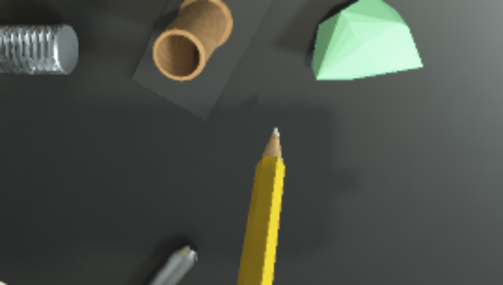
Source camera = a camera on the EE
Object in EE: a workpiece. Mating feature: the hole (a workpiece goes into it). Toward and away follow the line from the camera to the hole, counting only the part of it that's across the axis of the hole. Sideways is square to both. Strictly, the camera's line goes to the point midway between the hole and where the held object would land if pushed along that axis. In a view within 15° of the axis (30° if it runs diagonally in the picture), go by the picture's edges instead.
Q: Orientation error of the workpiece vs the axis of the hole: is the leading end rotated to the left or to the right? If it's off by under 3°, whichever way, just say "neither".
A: Left
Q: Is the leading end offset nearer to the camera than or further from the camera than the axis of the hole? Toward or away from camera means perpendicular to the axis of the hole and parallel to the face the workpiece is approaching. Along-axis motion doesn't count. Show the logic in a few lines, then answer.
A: Leading end at [275, 128], hole at [178, 55]
Gap along the axis ≈ 3.2 mm
Pushed straight in, it lands at [277, 123]
Its miss has a component of 19.9 px further from the camera
Scale that way ≈ 2.76 px/mm
Offset = 19.9 / 2.76 = 7.2 mm
=> Further
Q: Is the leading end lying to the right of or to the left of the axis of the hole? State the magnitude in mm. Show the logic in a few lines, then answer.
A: Leading end at [275, 128], hole at [178, 55]
Gap along the axis ≈ 3.2 mm
Pushed straight in, it lands at [277, 123]
Its miss has a component of 118.8 px to the right
Scale that way ≈ 3.13 px/mm
Offset = 118.8 / 3.13 = 38.0 mm
=> Right, 38.0 mm
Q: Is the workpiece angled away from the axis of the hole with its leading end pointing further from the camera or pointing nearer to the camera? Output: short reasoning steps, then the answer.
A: If it were straight, the workpiece would be seen about 29° from end-on
It's seen about 40° from end-on
Its tail end leans 40 - 29 = 11° further from the camera, so its leading end points nearer to the camera
=> Nearer
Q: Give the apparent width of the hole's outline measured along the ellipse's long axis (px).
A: 46 px
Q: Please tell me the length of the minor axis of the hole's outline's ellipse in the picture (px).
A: 40 px
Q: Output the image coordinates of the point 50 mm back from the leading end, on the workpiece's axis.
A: [258, 252]
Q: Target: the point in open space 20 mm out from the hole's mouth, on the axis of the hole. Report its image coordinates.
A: [159, 80]
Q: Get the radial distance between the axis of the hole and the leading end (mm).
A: 38.7 mm
